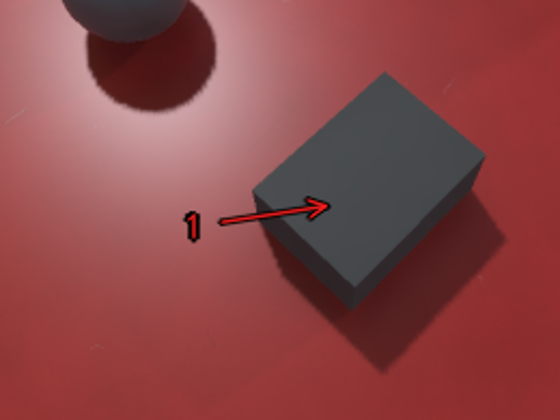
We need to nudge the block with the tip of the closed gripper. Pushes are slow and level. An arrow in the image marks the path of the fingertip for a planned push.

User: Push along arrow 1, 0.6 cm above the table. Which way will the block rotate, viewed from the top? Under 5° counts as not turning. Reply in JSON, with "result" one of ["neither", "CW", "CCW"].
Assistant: {"result": "neither"}
